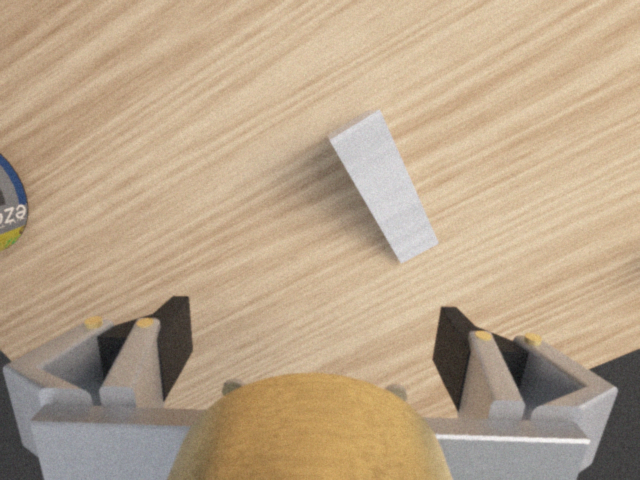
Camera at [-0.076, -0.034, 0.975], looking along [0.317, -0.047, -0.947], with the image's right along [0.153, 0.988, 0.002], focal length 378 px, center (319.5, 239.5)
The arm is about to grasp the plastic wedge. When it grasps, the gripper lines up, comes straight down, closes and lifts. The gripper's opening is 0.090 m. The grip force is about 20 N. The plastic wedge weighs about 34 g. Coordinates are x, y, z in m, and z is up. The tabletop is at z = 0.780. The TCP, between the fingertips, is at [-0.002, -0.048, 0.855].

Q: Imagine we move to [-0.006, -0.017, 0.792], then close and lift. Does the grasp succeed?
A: No.

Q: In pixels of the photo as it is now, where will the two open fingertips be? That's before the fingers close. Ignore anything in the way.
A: [285, 244] and [459, 251]

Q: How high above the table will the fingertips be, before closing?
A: 0.012 m

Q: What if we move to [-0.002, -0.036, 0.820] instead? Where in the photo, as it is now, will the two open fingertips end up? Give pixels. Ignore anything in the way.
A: [240, 279] and [439, 287]

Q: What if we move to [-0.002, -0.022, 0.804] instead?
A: [275, 262] and [457, 269]
